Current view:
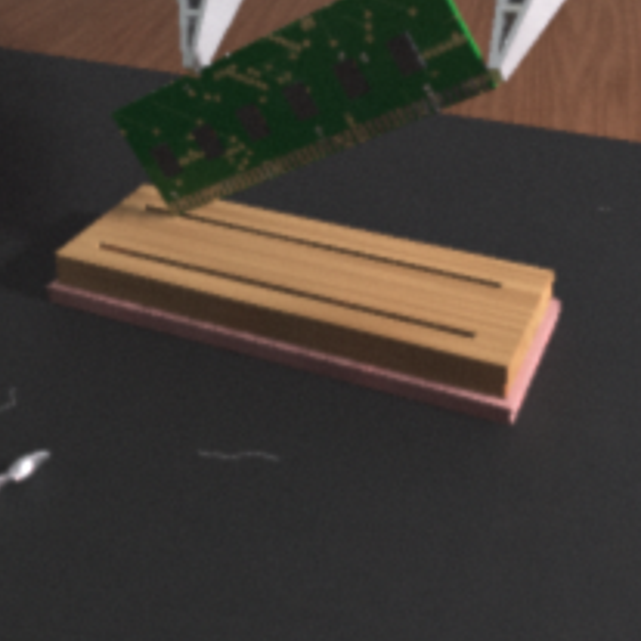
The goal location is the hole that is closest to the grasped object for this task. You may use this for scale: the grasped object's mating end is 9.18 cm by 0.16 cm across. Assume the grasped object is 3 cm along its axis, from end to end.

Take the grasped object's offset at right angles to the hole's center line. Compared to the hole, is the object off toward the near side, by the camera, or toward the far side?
Toward the near side, 3.0 mm.
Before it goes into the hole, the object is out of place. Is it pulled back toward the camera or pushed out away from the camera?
Pulled back
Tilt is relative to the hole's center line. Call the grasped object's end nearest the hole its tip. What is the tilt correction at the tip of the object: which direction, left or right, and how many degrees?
Left, 29°
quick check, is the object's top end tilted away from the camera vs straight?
yes
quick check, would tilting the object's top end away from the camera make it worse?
yes
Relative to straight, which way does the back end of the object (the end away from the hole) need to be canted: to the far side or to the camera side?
Camera side
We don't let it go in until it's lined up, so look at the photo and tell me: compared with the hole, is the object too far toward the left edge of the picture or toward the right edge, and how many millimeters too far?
Toward the right edge, 2.2 mm
